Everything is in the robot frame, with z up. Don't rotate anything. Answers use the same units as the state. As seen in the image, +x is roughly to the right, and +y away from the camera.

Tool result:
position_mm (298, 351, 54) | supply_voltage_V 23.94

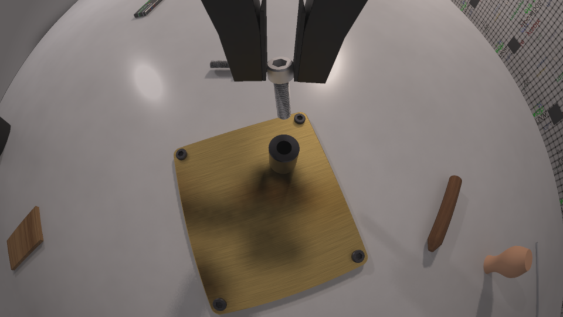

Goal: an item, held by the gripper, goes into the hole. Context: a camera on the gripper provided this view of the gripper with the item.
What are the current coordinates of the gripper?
(298, 351, 54)

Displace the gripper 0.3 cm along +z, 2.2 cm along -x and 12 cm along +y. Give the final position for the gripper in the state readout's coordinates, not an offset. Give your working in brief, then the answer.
Now at (298, 351, 54)
Move by (-22, 120, 3)
x: 298 - 22 = 276
y: 351 + 120 = 471
z: 54 + 3 = 57
Answer: (276, 471, 57)

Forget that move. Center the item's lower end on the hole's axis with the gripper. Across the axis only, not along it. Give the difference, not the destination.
(0, -10, 0)
